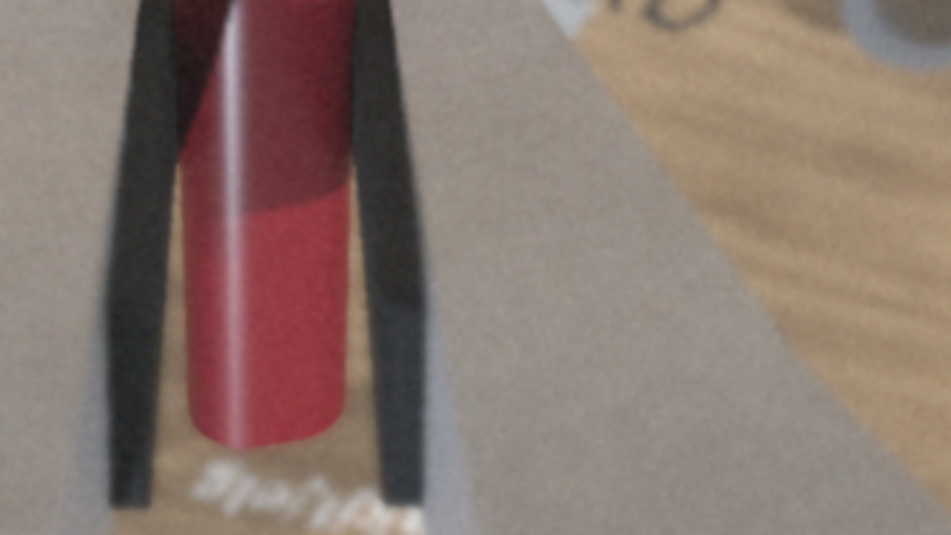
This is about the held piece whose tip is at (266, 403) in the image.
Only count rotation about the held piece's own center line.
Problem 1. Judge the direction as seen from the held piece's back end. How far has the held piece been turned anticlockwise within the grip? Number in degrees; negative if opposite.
12
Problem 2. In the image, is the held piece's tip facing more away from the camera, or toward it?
away
